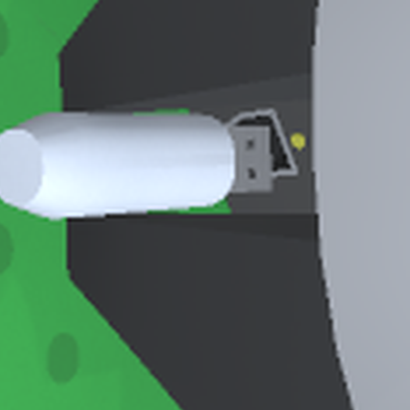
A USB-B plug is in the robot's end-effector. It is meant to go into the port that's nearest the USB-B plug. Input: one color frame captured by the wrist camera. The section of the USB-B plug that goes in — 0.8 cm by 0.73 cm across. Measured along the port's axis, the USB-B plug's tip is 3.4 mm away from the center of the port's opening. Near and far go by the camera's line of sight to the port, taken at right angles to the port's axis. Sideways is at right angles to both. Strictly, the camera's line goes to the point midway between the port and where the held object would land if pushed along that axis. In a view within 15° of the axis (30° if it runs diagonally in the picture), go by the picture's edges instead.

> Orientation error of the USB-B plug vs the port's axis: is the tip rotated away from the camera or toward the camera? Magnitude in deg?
away, 22°
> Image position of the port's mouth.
(258, 144)
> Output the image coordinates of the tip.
(248, 158)
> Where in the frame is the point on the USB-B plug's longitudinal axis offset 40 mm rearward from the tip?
(67, 165)
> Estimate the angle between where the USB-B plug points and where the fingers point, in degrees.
70°
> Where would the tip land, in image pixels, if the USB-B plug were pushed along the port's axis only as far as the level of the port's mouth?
(258, 144)
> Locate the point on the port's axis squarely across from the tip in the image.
(248, 159)
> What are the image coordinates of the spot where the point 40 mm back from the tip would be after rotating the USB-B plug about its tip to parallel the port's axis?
(99, 354)
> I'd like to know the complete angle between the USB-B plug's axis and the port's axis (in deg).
31°
